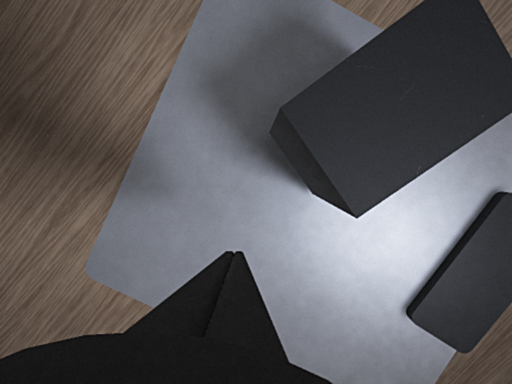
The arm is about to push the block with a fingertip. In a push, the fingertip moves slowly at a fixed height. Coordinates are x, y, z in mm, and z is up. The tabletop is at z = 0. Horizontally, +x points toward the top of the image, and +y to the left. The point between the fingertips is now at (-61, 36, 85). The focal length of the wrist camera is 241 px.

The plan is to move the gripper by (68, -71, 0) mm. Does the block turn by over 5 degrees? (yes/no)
no

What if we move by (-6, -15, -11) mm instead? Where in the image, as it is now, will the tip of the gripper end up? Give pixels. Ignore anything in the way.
(262, 262)

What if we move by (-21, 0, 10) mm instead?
(232, 310)
